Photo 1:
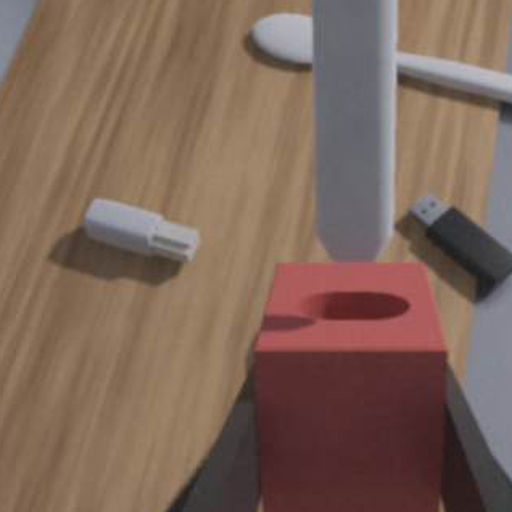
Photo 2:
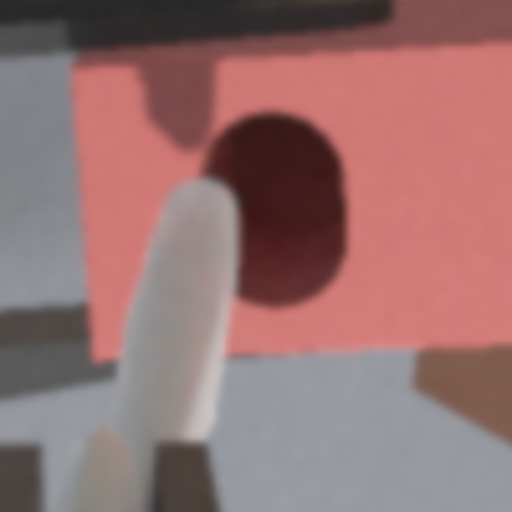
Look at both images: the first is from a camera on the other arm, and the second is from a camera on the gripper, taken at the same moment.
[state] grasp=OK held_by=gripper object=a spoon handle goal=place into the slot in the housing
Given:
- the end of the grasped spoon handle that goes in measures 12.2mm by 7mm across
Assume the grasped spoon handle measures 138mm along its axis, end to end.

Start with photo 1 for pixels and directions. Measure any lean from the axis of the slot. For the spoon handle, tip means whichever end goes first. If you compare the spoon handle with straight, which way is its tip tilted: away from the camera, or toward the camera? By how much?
Toward the camera, 3 degrees
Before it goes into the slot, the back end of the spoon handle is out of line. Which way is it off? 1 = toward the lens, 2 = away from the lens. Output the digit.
2
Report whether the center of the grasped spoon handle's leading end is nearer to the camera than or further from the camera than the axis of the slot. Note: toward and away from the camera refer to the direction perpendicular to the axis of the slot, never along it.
Nearer
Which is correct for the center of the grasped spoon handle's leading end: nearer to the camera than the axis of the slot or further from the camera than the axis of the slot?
Nearer
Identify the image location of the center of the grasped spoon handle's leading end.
[354, 259]
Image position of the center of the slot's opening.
[353, 305]
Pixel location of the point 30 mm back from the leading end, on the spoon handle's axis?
[354, 57]
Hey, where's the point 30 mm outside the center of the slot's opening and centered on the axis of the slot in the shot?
[354, 124]
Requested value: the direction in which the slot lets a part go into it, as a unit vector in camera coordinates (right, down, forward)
[0.00, 0.91, 0.42]
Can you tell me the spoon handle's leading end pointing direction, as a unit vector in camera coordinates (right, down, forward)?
[0.00, 0.93, 0.37]
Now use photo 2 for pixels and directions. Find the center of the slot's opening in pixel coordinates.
[273, 210]
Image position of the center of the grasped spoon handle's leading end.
[200, 235]
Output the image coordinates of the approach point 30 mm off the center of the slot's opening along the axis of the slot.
[246, 280]
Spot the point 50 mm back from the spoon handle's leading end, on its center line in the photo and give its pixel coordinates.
[169, 371]
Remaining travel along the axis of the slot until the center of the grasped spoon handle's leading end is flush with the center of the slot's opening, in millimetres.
10 mm
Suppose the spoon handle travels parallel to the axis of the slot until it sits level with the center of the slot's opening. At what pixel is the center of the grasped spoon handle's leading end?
[211, 214]
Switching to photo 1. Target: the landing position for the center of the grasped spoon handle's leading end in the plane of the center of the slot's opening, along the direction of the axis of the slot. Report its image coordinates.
[354, 317]
